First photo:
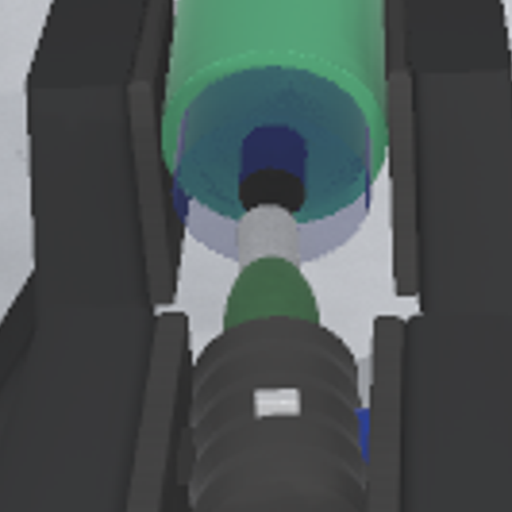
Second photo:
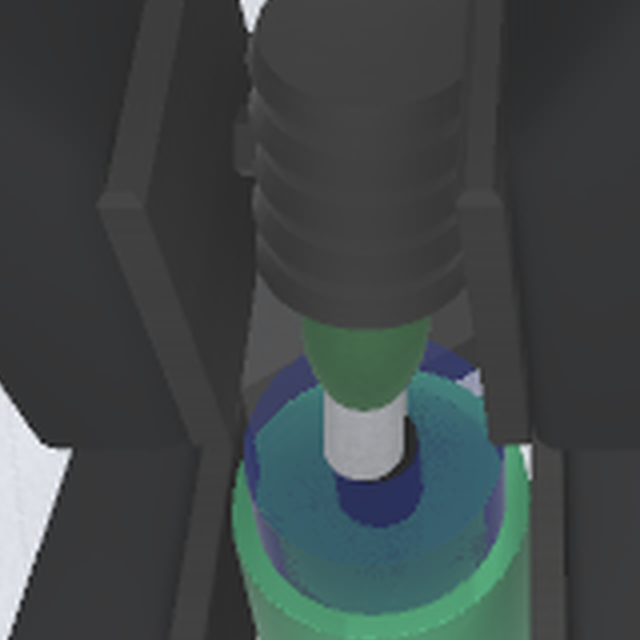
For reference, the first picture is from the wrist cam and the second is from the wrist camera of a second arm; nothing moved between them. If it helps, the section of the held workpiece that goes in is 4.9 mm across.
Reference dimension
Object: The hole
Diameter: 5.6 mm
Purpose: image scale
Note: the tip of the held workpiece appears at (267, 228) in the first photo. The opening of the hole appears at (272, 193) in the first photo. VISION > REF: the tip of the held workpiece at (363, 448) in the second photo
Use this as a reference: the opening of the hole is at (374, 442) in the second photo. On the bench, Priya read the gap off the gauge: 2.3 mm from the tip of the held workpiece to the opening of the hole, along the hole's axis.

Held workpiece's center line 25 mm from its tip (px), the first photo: (277, 446)
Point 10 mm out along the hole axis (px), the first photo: (267, 280)
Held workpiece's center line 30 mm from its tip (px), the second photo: (369, 88)
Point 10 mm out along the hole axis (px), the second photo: (363, 353)
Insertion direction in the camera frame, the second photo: [0.01, 0.70, 0.72]
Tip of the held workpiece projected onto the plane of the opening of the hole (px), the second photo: (366, 467)
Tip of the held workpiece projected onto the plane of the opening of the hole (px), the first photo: (268, 209)
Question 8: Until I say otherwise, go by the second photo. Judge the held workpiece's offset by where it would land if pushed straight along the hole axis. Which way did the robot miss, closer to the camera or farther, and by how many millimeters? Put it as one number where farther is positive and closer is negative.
-1.6 mm
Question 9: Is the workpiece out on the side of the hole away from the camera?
No
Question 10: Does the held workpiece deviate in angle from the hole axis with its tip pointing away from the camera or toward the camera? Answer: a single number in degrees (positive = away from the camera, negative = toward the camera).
-5
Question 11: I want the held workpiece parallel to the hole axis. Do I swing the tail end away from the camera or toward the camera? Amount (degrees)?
Toward, 5°
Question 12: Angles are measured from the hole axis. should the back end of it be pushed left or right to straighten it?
left
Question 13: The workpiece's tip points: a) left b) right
a
